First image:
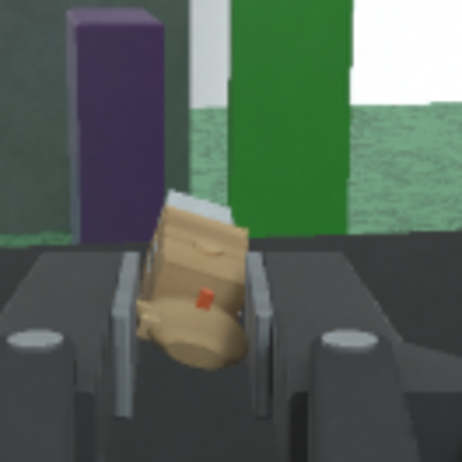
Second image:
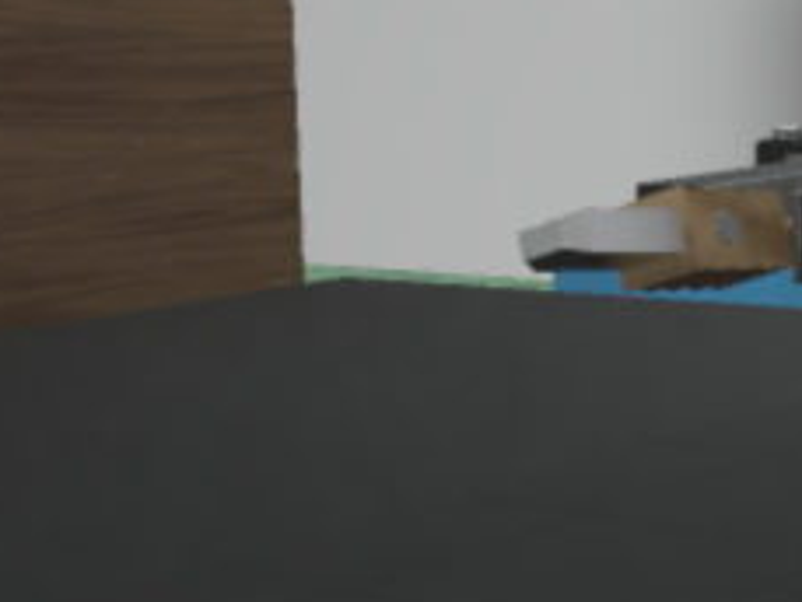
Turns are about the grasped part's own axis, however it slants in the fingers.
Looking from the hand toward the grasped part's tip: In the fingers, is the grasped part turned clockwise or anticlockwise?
clockwise
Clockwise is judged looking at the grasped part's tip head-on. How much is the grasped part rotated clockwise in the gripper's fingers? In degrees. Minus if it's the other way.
-18
